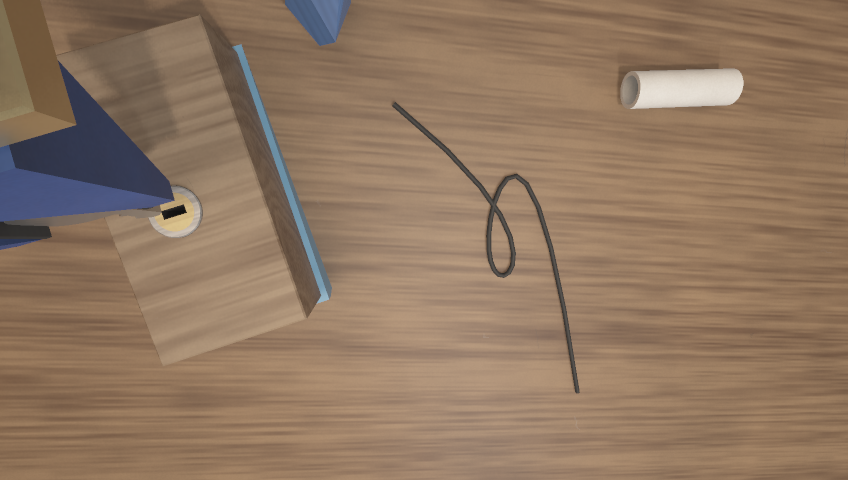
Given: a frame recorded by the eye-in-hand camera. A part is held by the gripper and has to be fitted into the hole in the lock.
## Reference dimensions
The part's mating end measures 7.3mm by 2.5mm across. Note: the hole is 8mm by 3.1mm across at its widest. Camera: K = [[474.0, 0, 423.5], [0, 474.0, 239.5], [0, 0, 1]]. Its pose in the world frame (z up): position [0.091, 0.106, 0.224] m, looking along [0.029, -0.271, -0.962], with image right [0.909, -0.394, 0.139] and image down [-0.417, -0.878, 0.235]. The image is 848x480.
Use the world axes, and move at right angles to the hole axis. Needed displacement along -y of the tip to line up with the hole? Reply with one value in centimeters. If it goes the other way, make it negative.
0.02
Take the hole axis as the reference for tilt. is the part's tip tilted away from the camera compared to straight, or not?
no
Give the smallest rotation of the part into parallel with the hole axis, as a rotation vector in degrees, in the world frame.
[7, 3, -1]
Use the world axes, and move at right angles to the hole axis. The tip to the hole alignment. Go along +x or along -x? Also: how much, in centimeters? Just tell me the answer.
0.00 cm
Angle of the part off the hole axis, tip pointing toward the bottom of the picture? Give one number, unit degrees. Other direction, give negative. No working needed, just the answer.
5
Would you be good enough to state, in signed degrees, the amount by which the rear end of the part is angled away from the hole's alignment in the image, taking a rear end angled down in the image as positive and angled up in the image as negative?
-5°
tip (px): [154, 212]
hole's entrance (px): [174, 212]
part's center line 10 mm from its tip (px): [135, 210]
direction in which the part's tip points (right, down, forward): [0.00, 0.00, 1.00]
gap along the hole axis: 1.37 cm
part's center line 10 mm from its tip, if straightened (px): [138, 213]
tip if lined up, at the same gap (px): [155, 213]
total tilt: 7°
